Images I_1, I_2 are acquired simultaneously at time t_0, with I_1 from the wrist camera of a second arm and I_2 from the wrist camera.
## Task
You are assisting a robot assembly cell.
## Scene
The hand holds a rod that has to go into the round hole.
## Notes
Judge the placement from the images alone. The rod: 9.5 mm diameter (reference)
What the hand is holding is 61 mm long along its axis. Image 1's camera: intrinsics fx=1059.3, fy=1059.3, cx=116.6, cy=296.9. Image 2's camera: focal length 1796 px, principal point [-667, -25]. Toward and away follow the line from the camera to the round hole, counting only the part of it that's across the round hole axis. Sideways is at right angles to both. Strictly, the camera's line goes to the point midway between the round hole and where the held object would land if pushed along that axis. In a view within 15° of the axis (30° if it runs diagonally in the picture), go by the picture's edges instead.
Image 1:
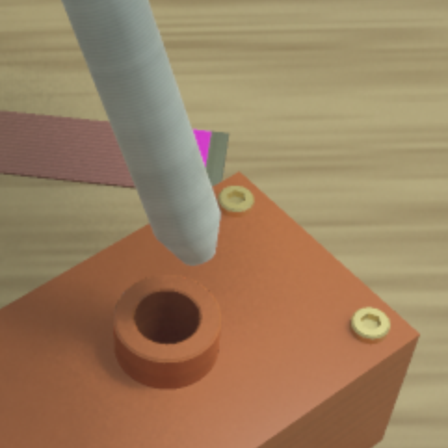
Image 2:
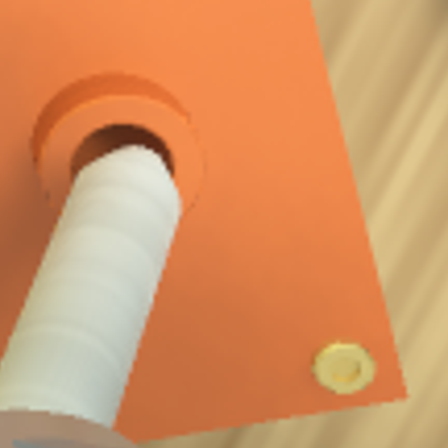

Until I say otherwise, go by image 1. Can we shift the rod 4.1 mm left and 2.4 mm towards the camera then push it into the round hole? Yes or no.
No. Swing the rod's tail end 18° right and 11° towards the camera, pivoting on its leading end. Then make that move, and guide it straight in.
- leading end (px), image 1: [198, 253]
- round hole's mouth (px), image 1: [167, 315]
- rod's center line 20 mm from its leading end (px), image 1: [155, 137]
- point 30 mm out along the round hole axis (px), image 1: [170, 176]
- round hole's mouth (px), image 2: [122, 169]
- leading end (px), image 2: [137, 168]
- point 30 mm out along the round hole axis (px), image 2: [172, 291]
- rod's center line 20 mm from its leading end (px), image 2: [95, 285]
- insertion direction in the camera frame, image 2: [0.26, -0.26, 0.93]
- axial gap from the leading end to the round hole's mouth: 12.0 mm
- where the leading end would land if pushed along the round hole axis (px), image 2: [119, 126]
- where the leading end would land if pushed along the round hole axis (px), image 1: [195, 304]
